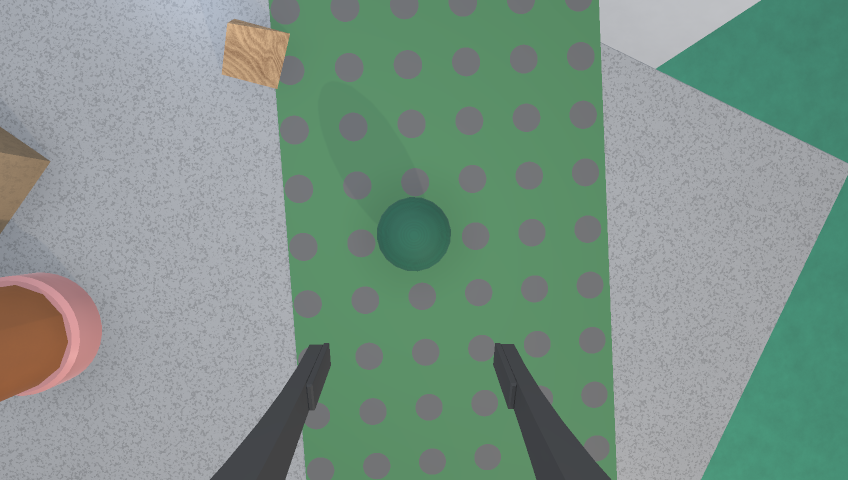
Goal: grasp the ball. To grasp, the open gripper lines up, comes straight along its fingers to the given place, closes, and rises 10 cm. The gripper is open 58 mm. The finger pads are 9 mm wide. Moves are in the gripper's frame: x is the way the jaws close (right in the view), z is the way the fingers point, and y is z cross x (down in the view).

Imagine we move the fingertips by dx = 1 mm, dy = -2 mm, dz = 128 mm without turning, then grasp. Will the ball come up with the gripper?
Yes

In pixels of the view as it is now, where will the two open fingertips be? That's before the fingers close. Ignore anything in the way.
[373, 240] and [455, 241]

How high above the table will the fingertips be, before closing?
32 mm
